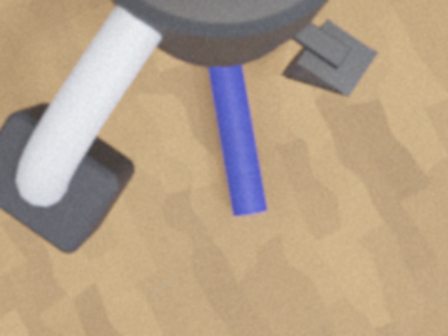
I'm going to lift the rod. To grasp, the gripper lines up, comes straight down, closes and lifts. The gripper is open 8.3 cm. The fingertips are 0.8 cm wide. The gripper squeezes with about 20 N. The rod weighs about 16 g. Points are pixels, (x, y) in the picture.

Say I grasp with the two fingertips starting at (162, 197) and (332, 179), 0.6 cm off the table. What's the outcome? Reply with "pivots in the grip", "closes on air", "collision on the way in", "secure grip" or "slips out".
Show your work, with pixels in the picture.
Way in: clear.
The fingers overlap it by 1.1 cm from their tips.
Width at the pads: 1.7 cm
Once gripped, the pads press on it head-on.
Weight: about 16 g
Center of mass: (235, 128), 2.9 cm horizontally from the middle of where it's gripped
The pads can hold that.
Answer: secure grip
